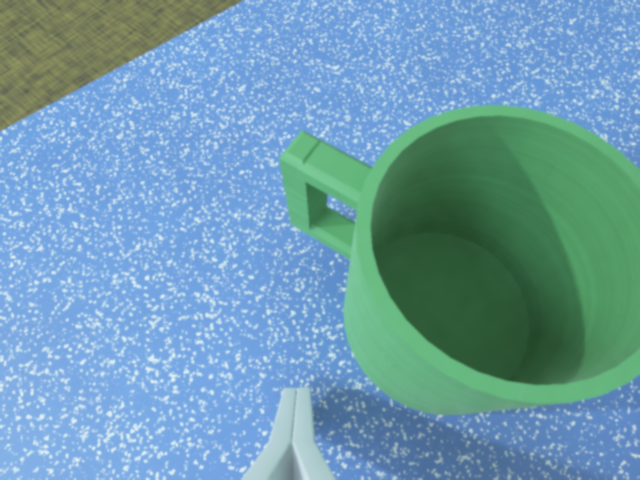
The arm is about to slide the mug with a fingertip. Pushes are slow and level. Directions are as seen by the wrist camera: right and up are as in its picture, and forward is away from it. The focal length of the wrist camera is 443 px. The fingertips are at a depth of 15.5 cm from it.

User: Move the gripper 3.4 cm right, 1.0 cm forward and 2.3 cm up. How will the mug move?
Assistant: It slides along with almost no turn.

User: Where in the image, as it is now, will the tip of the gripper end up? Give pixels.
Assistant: (390, 334)

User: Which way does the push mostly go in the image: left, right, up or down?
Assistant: right

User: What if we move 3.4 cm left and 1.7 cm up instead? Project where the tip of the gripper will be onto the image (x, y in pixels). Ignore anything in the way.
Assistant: (200, 360)

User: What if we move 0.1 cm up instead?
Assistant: (297, 405)
